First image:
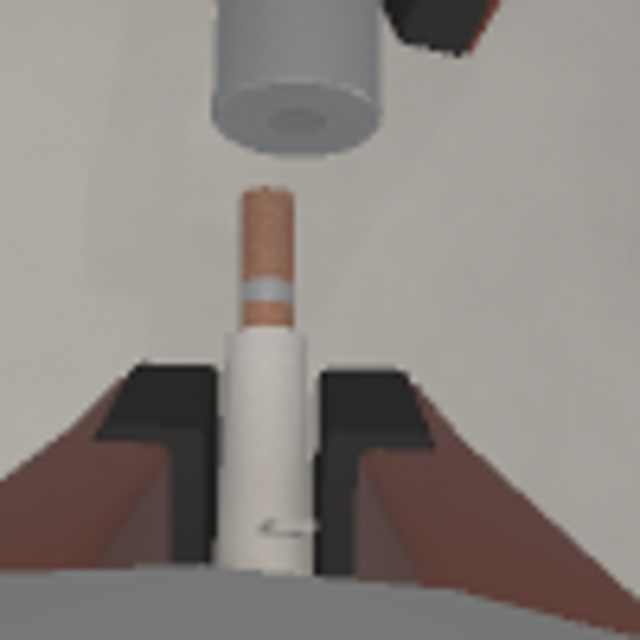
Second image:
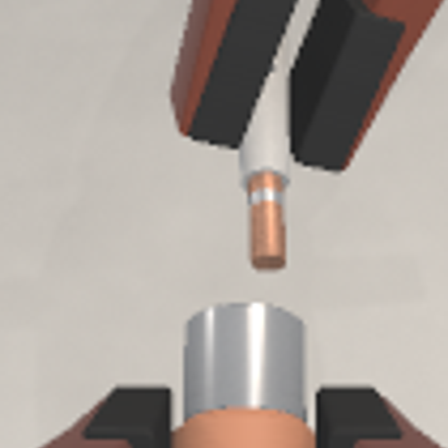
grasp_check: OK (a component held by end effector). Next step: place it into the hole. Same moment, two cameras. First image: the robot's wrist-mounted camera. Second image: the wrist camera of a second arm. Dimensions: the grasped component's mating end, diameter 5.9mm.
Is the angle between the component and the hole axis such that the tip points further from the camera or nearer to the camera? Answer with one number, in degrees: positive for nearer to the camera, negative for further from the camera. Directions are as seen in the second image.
+2

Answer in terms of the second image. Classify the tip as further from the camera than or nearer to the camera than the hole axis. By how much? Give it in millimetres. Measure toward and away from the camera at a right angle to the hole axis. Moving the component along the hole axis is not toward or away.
Nearer, 1.4 mm

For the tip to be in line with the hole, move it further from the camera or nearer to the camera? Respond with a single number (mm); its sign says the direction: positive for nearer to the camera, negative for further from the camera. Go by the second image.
-1.4

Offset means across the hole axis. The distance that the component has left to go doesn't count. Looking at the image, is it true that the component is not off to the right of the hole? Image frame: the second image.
No

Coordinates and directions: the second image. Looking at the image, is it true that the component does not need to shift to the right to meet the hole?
Yes

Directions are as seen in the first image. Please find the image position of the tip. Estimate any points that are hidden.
(267, 196)

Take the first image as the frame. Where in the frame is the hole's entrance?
(297, 121)

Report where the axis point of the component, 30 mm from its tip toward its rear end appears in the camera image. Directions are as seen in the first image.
(265, 473)

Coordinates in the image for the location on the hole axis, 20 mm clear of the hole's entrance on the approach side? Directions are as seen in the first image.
(294, 289)

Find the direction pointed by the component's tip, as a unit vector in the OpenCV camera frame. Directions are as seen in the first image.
[0.01, -0.94, 0.35]

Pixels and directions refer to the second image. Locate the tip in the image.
(268, 263)

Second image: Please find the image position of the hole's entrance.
(244, 326)

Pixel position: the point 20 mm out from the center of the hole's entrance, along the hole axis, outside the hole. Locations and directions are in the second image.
(245, 216)

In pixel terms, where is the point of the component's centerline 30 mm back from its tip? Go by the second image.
(262, 115)

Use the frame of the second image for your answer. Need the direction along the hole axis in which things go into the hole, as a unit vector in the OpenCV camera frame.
[0.00, 0.91, -0.41]

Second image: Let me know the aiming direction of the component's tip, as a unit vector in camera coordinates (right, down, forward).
[0.03, 0.89, -0.45]

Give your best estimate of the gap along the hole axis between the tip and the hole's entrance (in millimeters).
10.5 mm

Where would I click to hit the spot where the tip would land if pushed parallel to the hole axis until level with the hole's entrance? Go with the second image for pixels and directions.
(269, 323)

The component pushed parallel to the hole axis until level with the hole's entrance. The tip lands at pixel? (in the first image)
(269, 109)

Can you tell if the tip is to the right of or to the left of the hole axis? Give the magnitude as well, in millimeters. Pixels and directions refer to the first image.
Left, 3.1 mm

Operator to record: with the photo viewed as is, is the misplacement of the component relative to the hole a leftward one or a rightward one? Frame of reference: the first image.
Leftward
